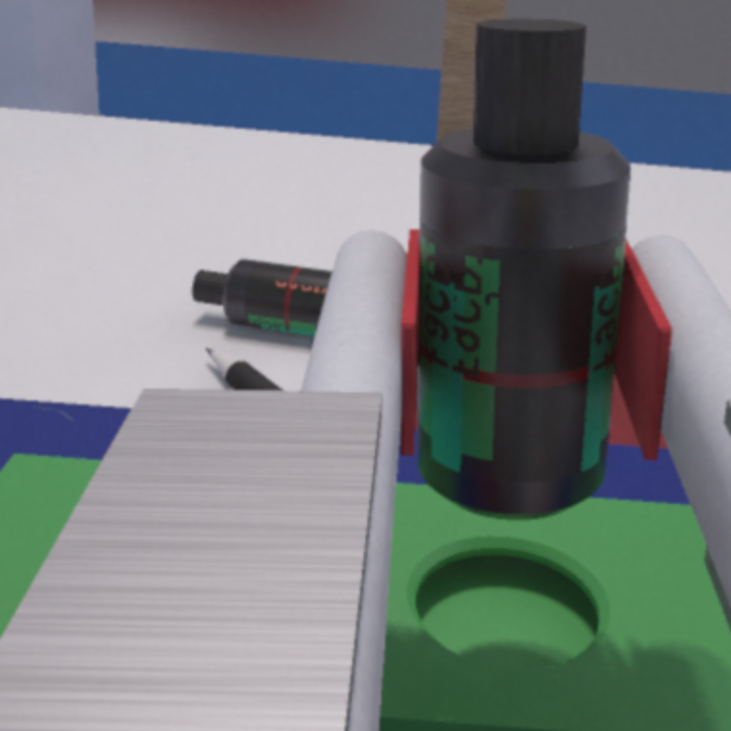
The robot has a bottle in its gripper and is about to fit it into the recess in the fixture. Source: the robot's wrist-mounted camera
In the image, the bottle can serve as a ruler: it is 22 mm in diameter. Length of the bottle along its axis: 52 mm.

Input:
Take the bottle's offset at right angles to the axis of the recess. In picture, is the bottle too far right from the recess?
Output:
No
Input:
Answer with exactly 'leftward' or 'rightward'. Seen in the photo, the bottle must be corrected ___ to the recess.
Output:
rightward
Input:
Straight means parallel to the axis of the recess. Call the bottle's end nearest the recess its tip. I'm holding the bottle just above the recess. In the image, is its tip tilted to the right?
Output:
Yes
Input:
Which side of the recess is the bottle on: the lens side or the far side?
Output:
the lens side
